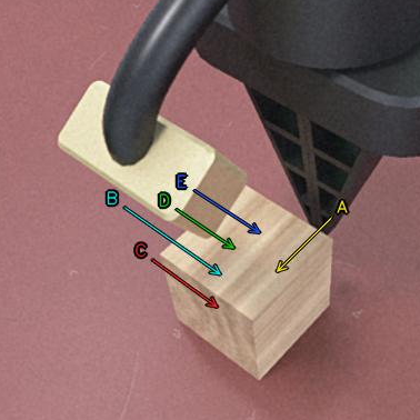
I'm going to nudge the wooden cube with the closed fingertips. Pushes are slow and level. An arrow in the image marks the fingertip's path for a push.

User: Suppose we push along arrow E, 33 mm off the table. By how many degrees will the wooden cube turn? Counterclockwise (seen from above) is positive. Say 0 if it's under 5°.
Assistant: -23
